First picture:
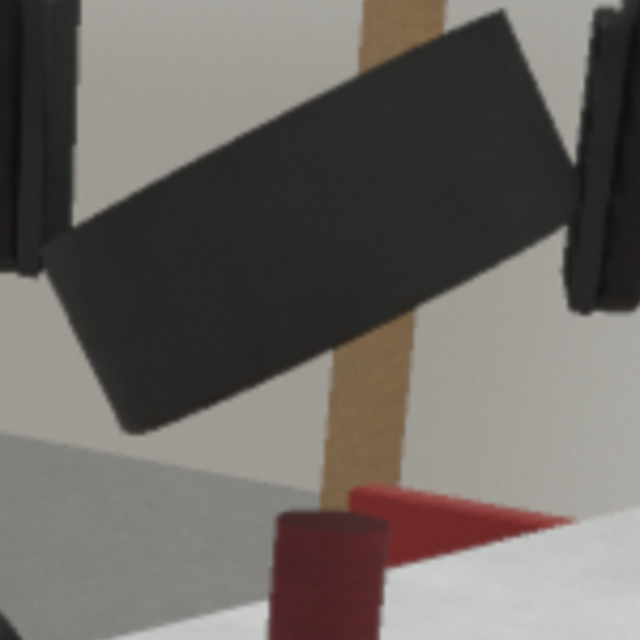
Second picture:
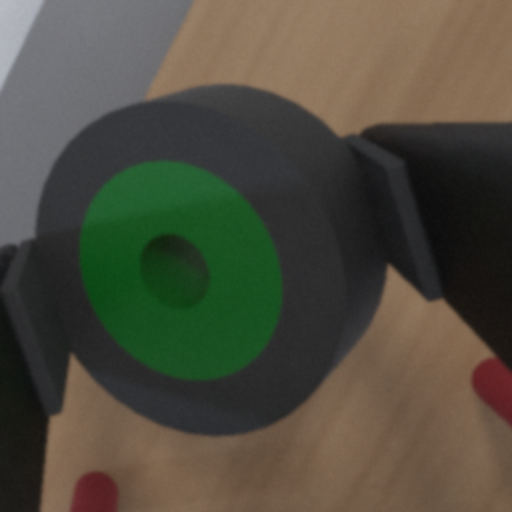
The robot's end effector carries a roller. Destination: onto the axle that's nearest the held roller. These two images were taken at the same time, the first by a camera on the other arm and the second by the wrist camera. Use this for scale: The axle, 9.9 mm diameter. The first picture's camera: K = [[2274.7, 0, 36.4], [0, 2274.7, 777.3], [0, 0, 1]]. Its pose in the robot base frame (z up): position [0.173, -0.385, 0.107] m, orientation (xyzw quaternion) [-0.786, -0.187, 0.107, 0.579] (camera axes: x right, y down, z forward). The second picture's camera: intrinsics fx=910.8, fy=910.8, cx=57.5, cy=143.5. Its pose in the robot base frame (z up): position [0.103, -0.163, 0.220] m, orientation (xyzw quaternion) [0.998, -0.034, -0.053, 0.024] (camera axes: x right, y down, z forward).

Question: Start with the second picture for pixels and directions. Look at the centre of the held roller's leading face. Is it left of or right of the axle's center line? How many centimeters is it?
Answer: 0.39 cm left

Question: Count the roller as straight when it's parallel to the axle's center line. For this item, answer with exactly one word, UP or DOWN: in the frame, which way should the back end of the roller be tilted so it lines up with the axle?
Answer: UP

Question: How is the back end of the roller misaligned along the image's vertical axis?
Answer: Tilted down

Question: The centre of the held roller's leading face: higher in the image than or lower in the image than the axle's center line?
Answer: Higher

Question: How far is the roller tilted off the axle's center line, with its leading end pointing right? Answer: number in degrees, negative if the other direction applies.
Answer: +28.9

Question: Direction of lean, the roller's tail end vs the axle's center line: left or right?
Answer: Left
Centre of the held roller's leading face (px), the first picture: x=353, y=325
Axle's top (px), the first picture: x=333, y=520
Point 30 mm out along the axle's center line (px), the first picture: x=365, y=164
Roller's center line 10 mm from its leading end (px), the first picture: x=305, y=222
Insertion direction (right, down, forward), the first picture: [-0.05, 0.95, 0.31]
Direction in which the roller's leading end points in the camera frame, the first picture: [0.45, 0.88, 0.16]
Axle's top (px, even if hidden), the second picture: x=247, y=287
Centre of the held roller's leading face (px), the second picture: x=232, y=235
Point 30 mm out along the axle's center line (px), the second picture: x=270, y=334
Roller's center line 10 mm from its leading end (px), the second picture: x=202, y=254
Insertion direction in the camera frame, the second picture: [0.11, -0.05, 0.99]
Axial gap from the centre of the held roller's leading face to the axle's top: 1.56 cm
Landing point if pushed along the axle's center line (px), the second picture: x=224, y=221
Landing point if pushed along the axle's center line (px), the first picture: x=337, y=496

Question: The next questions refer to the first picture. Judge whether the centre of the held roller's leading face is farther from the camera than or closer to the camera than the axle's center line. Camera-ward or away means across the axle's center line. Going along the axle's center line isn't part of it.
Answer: Farther
